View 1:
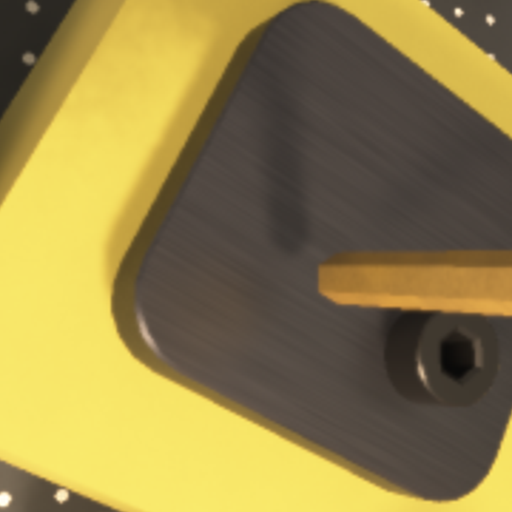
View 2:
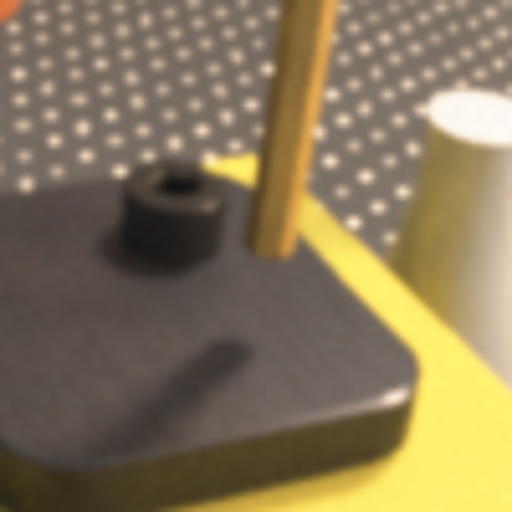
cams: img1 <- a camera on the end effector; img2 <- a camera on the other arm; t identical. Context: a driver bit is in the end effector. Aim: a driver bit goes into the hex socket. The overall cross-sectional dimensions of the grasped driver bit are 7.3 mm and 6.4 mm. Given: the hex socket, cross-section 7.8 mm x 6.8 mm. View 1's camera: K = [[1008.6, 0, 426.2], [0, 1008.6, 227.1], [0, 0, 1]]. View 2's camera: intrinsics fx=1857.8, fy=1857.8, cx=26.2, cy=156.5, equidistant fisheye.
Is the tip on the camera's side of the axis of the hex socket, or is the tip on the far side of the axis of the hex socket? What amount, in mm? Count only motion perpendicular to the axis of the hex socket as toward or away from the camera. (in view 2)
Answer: Camera's side, 23.1 mm

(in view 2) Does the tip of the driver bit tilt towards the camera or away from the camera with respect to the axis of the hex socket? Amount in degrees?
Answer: Towards, 4 deg

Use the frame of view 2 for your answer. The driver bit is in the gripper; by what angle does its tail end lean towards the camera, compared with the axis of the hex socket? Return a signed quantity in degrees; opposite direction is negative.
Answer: -4

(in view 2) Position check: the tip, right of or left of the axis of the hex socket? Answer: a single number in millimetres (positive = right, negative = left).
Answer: 14.5

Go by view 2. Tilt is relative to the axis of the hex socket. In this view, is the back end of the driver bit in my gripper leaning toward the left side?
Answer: No

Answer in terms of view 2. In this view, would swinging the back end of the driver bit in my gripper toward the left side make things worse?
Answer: No
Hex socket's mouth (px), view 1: (461, 354)
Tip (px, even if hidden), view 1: (336, 277)
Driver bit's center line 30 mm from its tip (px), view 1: (460, 281)
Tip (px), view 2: (267, 250)
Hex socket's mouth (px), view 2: (175, 183)
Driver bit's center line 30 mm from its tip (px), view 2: (301, 53)
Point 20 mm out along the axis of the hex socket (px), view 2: (186, 65)
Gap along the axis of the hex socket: 3.3 mm
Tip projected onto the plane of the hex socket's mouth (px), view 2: (265, 270)
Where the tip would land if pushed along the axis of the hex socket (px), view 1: (324, 279)

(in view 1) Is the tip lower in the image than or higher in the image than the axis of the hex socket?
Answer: Higher
